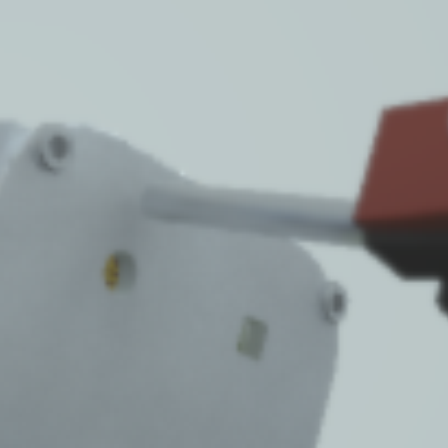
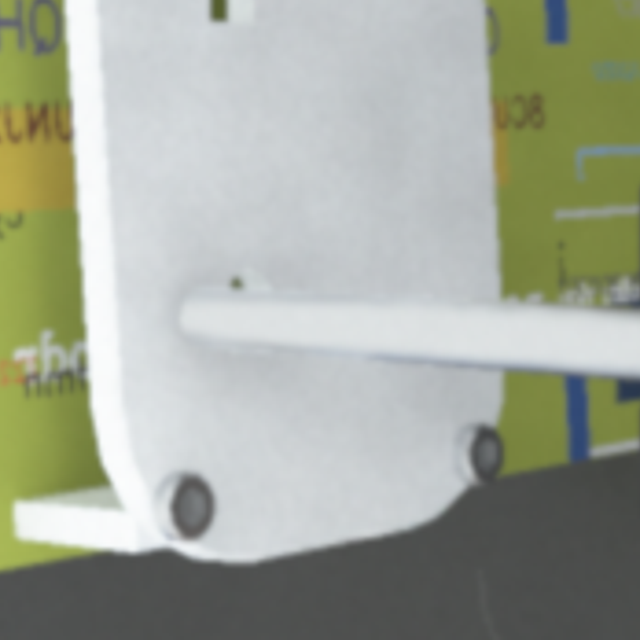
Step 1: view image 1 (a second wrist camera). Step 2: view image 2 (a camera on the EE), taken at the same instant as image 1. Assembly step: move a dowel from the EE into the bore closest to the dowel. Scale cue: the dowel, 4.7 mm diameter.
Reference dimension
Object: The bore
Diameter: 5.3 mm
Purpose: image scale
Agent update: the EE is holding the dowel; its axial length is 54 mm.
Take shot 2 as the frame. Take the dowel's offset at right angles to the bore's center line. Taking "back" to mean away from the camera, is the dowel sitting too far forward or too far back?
too far forward

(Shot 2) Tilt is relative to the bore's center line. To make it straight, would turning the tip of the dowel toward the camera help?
No

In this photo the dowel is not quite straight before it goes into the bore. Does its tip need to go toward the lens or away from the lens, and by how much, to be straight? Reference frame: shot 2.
Away from the lens, 7°

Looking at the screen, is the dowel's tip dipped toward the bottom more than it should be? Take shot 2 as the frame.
No

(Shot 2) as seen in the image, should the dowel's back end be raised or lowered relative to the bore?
it should be raised.

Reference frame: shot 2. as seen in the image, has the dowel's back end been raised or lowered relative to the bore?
it's been lowered.

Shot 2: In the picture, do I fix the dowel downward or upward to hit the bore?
Fix it upward in the picture.

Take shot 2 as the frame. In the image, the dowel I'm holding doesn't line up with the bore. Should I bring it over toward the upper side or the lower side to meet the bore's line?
upper

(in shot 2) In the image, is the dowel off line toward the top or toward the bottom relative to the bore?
Toward the bottom
